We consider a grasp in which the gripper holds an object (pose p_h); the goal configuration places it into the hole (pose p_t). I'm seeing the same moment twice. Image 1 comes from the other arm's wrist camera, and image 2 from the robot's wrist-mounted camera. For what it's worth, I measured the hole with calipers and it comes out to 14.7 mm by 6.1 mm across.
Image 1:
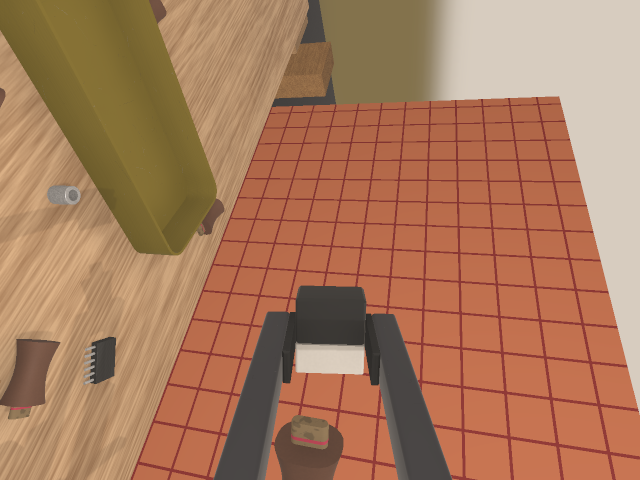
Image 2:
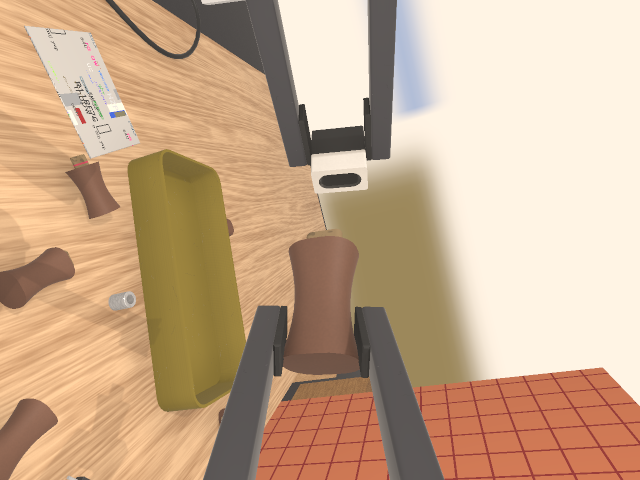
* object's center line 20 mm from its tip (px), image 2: [323, 284]

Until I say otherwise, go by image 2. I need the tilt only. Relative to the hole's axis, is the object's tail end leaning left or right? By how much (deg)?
left, 1 deg

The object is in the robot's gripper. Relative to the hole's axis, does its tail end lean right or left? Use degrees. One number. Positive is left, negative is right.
1
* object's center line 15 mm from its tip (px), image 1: [308, 458]
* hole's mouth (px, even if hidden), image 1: [329, 362]
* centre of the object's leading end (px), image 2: [324, 233]

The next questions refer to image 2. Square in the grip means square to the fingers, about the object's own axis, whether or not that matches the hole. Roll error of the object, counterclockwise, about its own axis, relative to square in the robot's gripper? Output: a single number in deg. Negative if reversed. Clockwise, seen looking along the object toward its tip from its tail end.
18
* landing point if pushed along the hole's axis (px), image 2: [324, 185]
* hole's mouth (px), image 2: [339, 180]
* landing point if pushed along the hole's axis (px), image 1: [310, 359]

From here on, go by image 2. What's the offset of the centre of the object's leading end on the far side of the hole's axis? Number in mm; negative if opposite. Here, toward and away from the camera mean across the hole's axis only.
2.2
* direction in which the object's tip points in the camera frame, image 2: [0.03, -0.83, 0.56]

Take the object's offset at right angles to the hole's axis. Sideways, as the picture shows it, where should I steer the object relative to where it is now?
Further right
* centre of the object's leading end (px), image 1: [310, 421]

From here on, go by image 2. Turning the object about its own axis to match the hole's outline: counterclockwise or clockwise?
clockwise

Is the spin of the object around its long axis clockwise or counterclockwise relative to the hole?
counterclockwise
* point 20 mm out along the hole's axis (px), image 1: [328, 417]
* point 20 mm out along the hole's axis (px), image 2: [341, 222]

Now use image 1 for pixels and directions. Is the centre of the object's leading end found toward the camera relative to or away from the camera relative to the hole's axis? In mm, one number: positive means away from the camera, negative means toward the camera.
1.8

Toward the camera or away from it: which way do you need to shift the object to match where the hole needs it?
Toward
